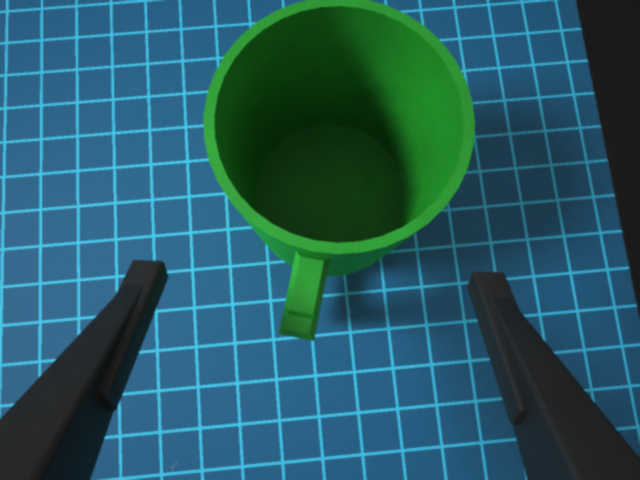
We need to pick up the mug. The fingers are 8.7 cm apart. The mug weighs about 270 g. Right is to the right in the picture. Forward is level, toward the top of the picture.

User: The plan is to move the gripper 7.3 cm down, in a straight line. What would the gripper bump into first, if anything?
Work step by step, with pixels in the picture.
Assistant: Path of the gripper's tip: (318, 274) to (317, 285)
Height above the table: 10.7 cm to 3.4 cm
Nothing is in the way.
Answer: Nothing
